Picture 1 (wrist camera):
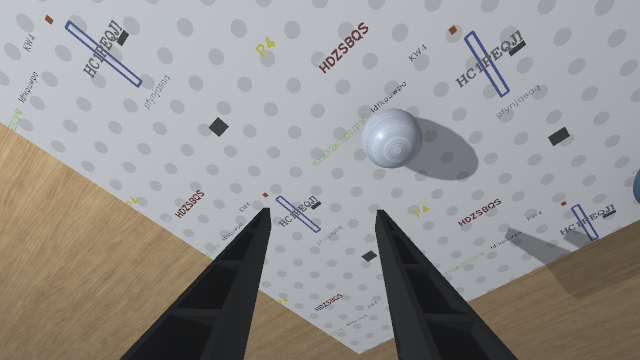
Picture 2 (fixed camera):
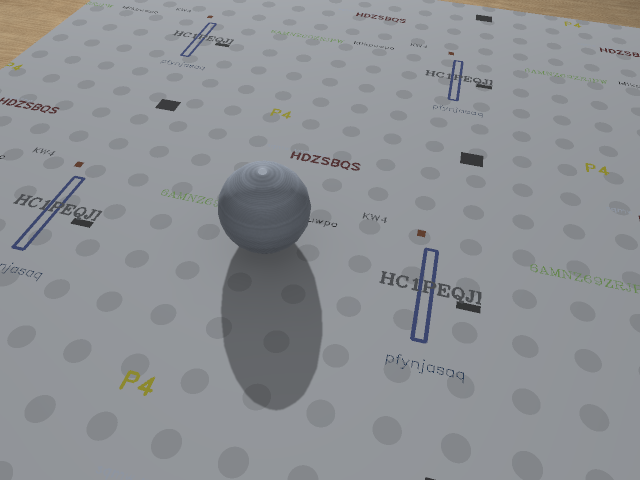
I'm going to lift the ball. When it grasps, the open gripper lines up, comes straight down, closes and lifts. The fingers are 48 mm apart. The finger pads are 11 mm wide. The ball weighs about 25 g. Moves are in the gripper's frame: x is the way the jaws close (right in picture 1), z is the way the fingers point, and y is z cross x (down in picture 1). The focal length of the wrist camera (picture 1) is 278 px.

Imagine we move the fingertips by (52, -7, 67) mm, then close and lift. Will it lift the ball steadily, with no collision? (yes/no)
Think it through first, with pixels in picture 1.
Open fingertips: (367, 146) and (440, 147)
Their height above the table: 46 mm
Way in: clear.
Between the pads: nothing. They close 2 mm short of it.
Answer: no

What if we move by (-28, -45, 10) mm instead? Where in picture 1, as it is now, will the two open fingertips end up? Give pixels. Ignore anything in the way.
(197, 114) and (314, 115)

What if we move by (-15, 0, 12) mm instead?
(245, 201) and (341, 203)
